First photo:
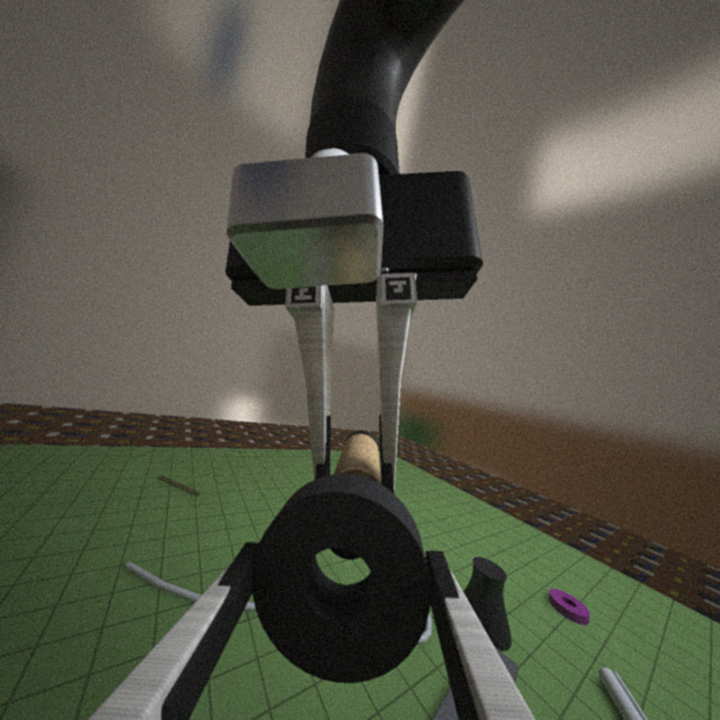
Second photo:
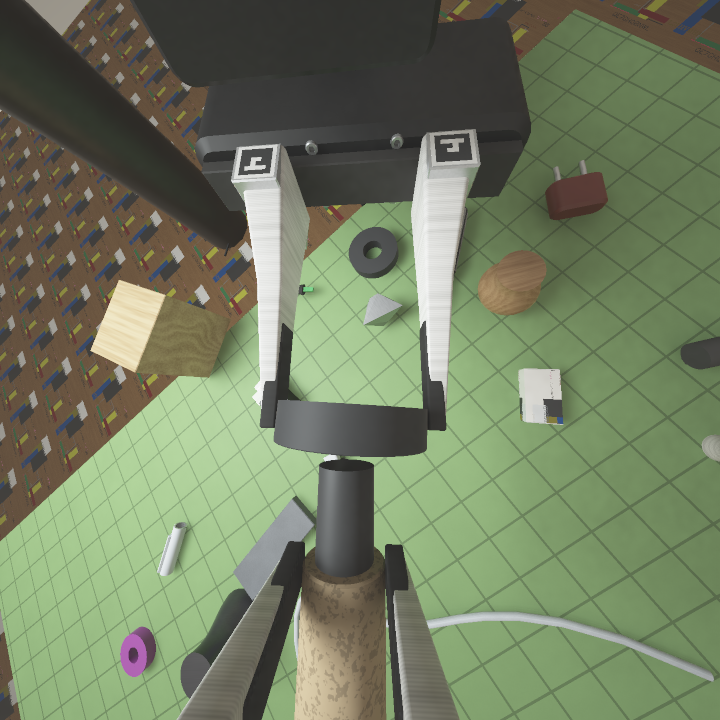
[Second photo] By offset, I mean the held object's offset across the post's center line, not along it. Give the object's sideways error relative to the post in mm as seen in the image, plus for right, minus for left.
+1.1 mm
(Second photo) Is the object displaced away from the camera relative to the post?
Yes
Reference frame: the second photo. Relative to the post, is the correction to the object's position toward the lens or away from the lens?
Toward the lens
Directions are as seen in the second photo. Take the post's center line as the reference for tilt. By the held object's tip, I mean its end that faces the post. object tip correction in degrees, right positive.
3
